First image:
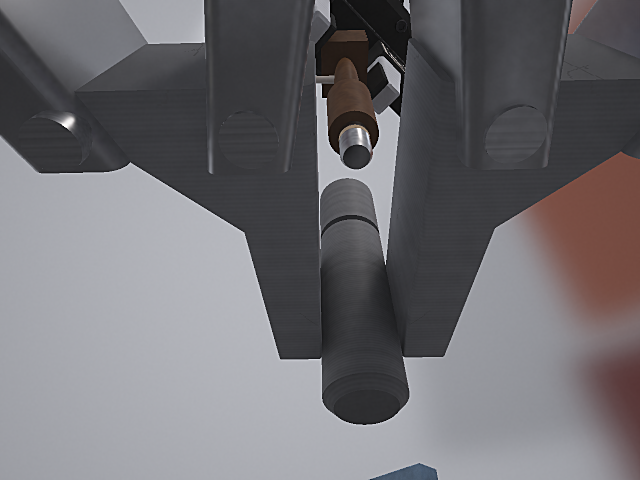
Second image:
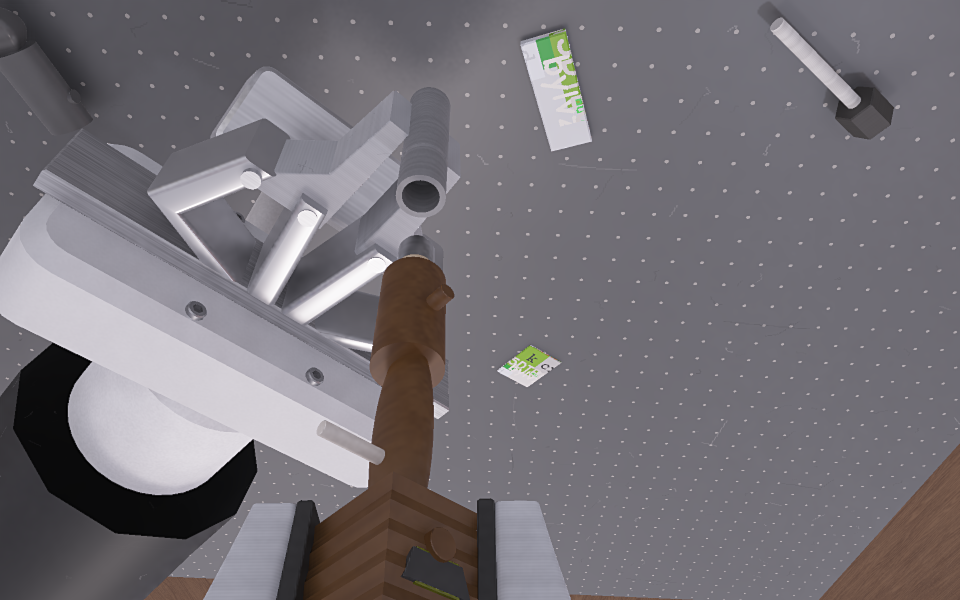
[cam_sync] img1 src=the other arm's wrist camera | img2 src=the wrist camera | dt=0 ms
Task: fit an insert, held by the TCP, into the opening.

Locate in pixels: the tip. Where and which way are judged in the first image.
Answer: [356, 157]
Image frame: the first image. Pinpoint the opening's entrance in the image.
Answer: [346, 201]
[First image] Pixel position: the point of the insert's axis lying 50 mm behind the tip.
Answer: [345, 80]
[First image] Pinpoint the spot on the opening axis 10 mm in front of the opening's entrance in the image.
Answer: [343, 174]
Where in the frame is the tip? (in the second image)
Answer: [416, 247]
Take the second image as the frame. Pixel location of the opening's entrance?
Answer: [420, 196]
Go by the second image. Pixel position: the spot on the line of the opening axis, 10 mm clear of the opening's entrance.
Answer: [417, 225]
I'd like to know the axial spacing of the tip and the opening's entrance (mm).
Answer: 11.1 mm
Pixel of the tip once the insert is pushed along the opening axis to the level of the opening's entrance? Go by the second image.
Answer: [420, 214]
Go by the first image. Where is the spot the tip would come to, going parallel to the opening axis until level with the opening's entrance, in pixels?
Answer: [361, 185]
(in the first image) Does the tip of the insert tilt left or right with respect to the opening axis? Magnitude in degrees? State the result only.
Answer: 0°
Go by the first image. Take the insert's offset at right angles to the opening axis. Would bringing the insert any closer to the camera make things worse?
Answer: Yes
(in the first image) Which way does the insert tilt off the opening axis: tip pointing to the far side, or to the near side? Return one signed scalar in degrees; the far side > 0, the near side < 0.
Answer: -1
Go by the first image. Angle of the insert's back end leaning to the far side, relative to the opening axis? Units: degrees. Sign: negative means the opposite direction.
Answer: 1
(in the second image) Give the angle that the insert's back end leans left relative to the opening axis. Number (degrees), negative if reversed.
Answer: -1
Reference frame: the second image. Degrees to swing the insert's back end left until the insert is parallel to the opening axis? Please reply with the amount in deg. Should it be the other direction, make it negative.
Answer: 1
